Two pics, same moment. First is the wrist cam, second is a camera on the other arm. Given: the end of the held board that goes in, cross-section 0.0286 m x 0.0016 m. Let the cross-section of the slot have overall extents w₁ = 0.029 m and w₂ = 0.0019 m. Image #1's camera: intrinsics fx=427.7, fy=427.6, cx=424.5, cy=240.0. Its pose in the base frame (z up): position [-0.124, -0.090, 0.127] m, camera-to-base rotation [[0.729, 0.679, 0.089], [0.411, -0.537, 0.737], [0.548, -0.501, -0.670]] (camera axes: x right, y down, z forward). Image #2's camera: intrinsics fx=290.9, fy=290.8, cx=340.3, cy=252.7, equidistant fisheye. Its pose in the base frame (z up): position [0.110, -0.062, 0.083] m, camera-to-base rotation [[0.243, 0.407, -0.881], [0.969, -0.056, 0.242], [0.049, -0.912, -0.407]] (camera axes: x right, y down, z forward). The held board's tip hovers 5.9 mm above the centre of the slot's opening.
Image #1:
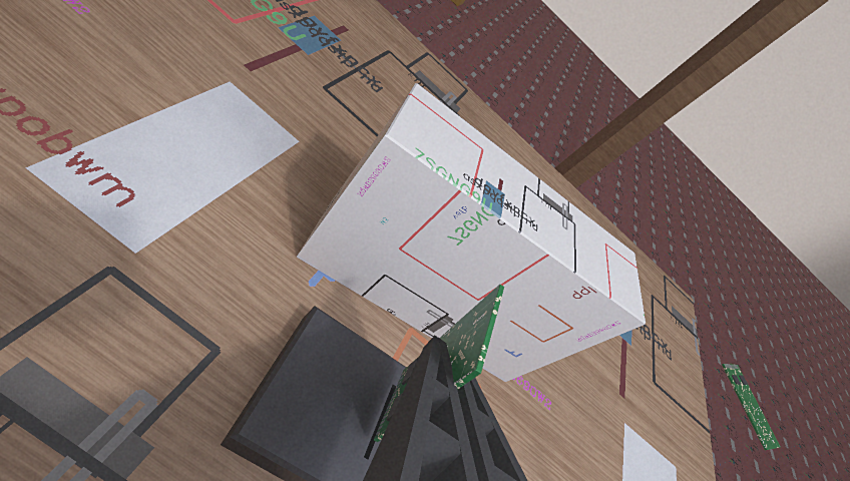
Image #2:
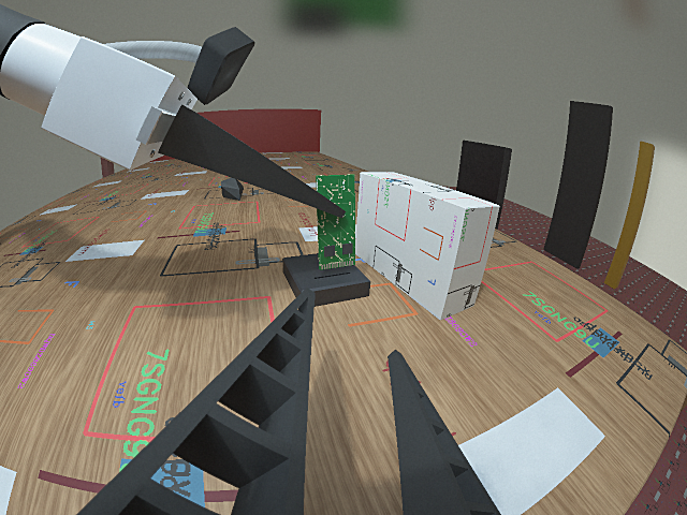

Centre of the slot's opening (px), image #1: (381, 419)
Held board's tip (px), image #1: (391, 403)
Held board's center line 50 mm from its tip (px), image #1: (457, 351)
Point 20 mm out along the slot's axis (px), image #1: (409, 406)
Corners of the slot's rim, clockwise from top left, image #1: (392, 384), (396, 386), (368, 460), (363, 457)
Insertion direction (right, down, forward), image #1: [-0.55, 0.50, 0.67]
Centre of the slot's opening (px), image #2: (332, 275)
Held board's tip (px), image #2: (337, 267)
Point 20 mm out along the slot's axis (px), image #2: (333, 251)
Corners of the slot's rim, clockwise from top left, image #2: (313, 277), (349, 272), (350, 273), (314, 278)
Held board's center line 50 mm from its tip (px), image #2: (336, 200)
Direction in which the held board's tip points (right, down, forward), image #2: [0.02, 0.95, 0.30]
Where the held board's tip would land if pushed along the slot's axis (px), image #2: (337, 274)
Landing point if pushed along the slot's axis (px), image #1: (383, 407)
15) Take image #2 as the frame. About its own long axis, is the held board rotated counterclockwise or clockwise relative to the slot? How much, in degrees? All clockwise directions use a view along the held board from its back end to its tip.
Clockwise, 2°
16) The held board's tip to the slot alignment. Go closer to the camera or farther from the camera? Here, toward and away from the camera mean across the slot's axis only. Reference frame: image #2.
Closer
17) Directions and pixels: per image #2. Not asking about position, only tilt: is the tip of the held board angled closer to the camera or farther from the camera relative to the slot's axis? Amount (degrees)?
Closer, 7°
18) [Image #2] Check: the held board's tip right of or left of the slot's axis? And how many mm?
Right, 3.5 mm
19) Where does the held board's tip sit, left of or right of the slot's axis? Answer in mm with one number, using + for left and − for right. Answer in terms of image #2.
-3.5
